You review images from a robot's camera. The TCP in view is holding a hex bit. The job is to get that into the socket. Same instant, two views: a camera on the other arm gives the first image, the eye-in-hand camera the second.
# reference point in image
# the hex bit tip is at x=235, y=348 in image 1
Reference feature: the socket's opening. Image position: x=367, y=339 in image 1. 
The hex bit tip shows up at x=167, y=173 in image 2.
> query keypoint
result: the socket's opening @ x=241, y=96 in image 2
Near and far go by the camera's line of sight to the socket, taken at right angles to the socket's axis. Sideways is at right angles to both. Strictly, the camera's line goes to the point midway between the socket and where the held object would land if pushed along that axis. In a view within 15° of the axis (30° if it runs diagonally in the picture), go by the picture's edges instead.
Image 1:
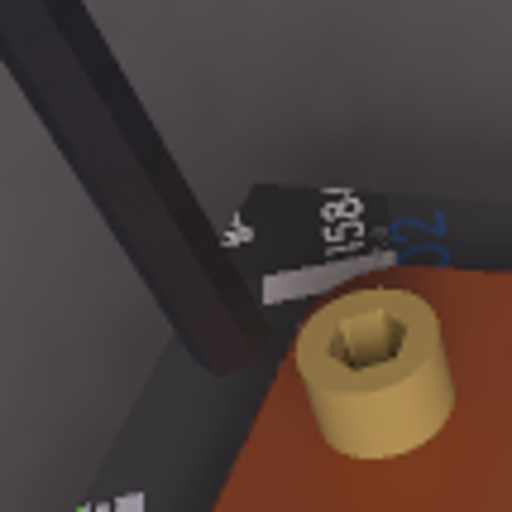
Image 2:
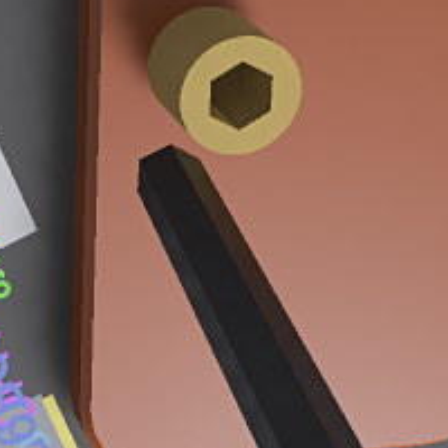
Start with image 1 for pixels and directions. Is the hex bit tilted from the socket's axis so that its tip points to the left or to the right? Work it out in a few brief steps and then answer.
Tip at x=235, y=348
30 mm back along its center line: x=58, y=58
If it were straight, that would be at x=123, y=46
The difference has a component of 65.7 px to the left
At about 17.04 px/mm, that's 65.7 / 17.04 = 3.9 mm
Its tail end leans asin(3.9 / 30) = 7° that way, so its tip points to the right
Answer: Right
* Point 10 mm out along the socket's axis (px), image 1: x=342, y=253
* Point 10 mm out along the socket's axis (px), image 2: x=289, y=140
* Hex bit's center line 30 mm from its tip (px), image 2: x=270, y=372
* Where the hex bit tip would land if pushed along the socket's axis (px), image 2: x=151, y=155
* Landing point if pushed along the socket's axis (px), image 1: x=247, y=380
